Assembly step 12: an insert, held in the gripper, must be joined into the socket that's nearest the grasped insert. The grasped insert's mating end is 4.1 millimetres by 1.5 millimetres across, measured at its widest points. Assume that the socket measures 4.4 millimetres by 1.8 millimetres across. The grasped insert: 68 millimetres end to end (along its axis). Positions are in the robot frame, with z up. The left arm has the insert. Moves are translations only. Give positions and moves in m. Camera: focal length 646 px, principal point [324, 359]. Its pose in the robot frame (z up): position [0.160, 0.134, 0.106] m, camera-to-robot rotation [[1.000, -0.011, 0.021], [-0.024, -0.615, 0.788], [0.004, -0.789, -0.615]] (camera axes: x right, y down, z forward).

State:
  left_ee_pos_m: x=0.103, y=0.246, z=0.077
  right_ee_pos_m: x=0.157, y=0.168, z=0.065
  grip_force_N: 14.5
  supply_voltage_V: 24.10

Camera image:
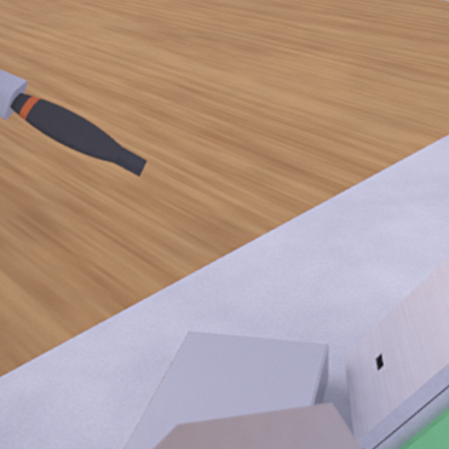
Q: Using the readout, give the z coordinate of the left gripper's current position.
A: 0.077

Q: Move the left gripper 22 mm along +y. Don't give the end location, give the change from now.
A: x=0.000, y=0.022, z=0.000
